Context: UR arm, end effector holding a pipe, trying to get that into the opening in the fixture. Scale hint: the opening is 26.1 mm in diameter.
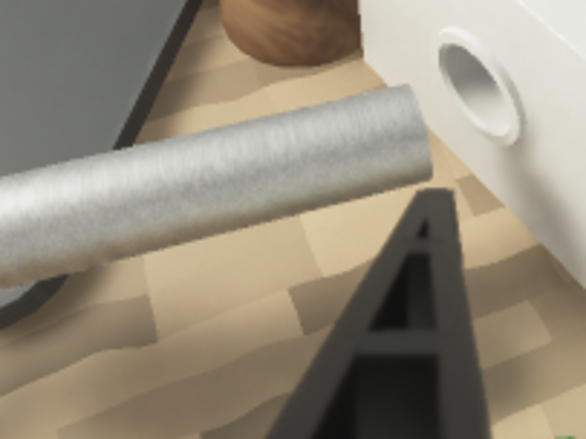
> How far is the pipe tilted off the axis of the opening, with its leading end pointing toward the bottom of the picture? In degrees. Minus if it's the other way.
21
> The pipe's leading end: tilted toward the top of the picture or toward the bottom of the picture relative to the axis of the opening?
down
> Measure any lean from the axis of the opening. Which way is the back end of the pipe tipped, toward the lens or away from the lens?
Away from the lens
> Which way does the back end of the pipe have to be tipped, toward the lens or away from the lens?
Toward the lens
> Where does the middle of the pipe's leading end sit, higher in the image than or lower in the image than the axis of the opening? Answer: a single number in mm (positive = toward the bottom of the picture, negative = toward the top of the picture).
0.9
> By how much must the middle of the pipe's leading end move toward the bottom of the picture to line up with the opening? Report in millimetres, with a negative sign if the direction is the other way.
-0.9
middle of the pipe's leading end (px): (418, 131)
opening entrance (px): (472, 89)
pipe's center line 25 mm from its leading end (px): (321, 155)
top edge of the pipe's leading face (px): (406, 83)
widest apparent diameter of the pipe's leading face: 100 px
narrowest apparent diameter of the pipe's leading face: 16 px
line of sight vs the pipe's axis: 81°
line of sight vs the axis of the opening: 66°
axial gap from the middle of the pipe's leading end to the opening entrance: 19.4 mm
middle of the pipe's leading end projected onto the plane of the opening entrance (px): (475, 92)
